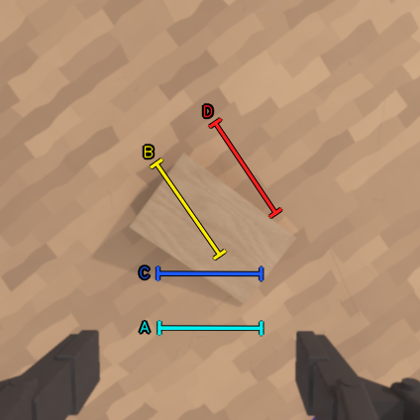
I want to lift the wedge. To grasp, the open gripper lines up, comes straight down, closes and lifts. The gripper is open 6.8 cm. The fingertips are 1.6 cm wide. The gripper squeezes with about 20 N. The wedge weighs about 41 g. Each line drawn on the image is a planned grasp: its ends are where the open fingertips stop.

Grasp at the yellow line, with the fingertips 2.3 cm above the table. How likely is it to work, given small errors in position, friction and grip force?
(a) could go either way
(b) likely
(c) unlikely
c
